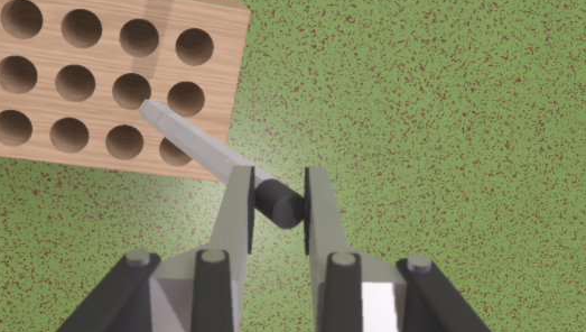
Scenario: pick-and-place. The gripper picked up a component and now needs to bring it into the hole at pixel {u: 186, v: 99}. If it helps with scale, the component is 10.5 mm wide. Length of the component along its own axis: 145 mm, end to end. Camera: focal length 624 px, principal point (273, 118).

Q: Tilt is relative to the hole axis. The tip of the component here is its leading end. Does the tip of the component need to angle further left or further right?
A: Further right
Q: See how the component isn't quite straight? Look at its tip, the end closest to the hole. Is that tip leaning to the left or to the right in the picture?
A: Left
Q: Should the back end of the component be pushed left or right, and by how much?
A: Left, 18°
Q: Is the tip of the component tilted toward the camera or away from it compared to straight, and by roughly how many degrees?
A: Away from the camera, 3°
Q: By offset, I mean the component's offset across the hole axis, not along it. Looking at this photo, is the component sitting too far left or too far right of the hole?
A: It's sitting too far left.
